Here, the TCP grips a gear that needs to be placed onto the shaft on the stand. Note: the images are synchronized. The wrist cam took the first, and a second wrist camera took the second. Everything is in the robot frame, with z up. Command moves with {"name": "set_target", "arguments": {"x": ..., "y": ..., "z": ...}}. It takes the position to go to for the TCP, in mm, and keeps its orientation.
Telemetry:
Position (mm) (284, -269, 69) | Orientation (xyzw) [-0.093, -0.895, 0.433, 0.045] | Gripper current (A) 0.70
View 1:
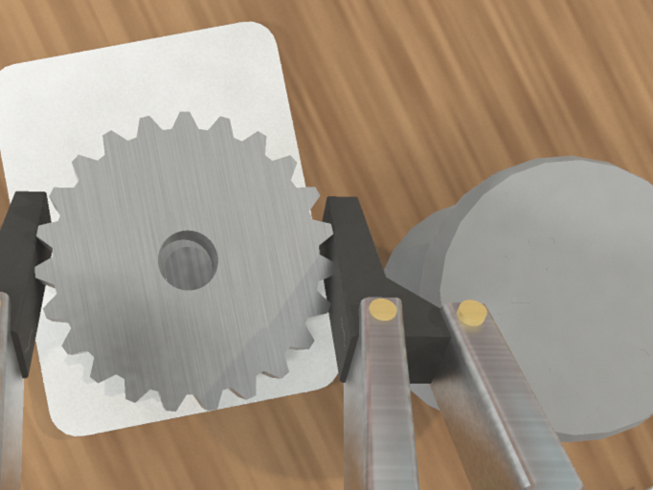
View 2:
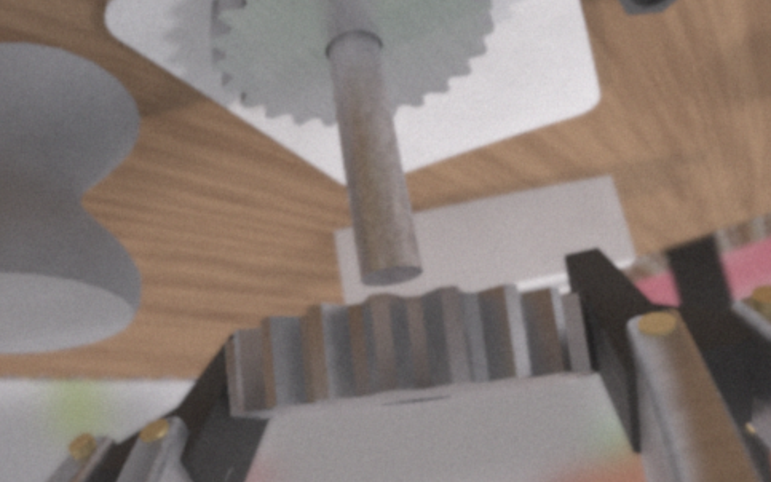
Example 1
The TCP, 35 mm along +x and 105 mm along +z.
{"name": "set_target", "arguments": {"x": 319, "y": -269, "z": 174}}
